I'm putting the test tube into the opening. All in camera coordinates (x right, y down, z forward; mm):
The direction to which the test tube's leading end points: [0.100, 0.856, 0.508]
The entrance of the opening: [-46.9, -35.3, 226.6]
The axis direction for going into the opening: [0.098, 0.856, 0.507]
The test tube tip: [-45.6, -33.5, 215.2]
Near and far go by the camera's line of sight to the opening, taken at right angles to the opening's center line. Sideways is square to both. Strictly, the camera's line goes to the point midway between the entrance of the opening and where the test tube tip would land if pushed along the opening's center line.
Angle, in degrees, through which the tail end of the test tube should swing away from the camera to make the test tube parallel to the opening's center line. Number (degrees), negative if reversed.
0
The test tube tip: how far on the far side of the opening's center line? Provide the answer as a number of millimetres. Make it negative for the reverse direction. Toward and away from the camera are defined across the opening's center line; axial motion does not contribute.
-11
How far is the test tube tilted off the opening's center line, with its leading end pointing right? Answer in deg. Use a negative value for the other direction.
0
